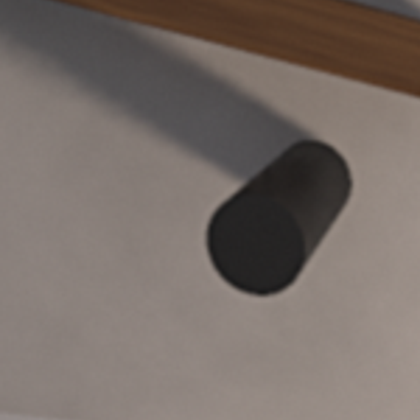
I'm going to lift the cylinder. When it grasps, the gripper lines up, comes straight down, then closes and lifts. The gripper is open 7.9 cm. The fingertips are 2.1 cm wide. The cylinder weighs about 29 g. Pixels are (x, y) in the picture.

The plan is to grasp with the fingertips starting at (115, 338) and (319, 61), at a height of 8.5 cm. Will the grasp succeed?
No
